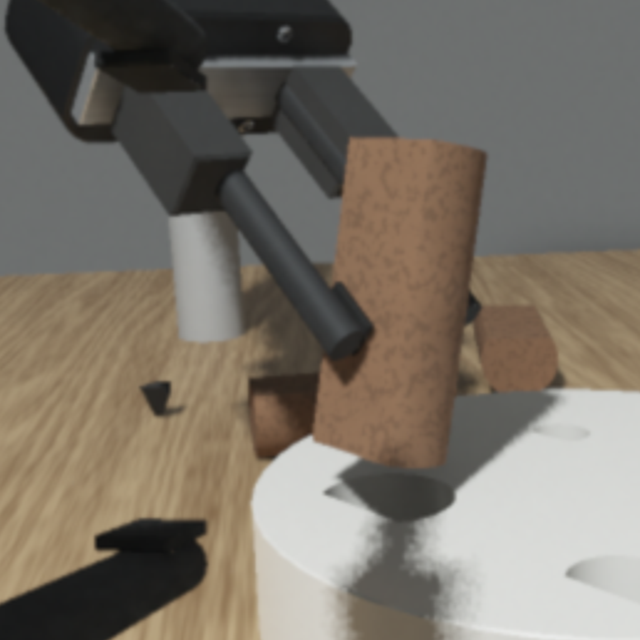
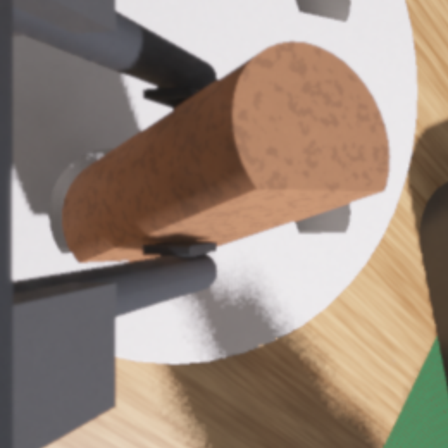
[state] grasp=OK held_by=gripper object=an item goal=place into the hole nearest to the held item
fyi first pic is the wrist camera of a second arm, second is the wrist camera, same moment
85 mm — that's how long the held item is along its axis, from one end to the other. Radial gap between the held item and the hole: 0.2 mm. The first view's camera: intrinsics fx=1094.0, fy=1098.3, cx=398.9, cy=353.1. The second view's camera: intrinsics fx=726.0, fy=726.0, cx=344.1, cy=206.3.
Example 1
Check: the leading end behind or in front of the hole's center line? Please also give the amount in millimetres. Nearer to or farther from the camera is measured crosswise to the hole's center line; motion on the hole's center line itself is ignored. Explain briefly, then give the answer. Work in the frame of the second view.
The second view: leading end at (131, 222), hole at (115, 213)
The first view: leading end at (378, 452), hole at (388, 496)
Let g be the gap along the axis, d the offset away from the second view's camera, and s the offset downward in the second view
s ≈ 2.2 mm
In the second view it looks 4.2 mm out along the axis: 0.4 g + 0.92 d - 0.01 s = 4.2
In the first view it looks 12.3 mm out along the axis: 0.93 g - 0.27 d - 0.24 s = 12.3
Solving: g = 13.4 mm, d = -1.3 mm
Final answer: In front, 1.3 mm
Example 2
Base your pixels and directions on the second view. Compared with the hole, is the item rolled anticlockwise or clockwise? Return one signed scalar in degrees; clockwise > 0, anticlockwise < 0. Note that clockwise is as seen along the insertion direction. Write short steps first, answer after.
Across its leading end, its midline runs from (126, 169) to (136, 275)
Matched to the hole, that would run from (126, 169) to (136, 275)
So it's rolled about 0°
Final answer: 0
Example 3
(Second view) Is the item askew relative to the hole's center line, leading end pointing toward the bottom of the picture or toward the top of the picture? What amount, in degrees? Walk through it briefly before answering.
Leading end at (131, 222)
50 mm back along its center line: (224, 178)
If it were straight, that would be at (227, 225)
The difference has a component of 46.9 px toward the top of the picture
At about 4.42 px/mm, that's 46.9 / 4.42 = 10.6 mm
Its back end leans asin(10.6 / 50) = 12° that way, so its leading end points toward the bottom of the picture
Final answer: Down, 12°
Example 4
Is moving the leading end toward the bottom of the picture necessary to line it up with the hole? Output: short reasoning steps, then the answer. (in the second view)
Leading end at (131, 222), hole at (115, 213)
Gap along the axis ≈ 13.4 mm
Pushed straight in, it lands at (111, 221)
Its miss has a component of 7.6 px toward the bottom of the picture
Scale that way ≈ 3.42 px/mm
Offset = 7.6 / 3.42 = 2.2 mm
Final answer: No
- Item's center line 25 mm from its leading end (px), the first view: (389, 363)
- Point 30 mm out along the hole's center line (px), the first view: (385, 393)
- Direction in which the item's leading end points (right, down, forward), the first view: [-0.13, 0.99, 0.09]
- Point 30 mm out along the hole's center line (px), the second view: (163, 214)
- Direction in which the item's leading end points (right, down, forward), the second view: [-0.64, 0.21, 0.74]
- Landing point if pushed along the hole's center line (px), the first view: (379, 497)
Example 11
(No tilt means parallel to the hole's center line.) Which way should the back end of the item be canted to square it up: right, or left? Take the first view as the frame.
It should be canted left.
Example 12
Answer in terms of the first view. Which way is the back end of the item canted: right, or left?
It's canted right.
